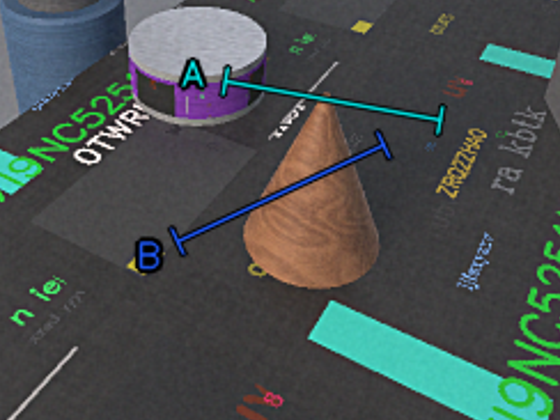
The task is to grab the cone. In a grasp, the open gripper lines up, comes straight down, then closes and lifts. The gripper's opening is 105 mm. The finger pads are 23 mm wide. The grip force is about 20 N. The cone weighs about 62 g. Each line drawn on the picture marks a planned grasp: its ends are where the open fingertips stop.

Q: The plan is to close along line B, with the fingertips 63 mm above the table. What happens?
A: A finger catches its edge, and pushes it aside.
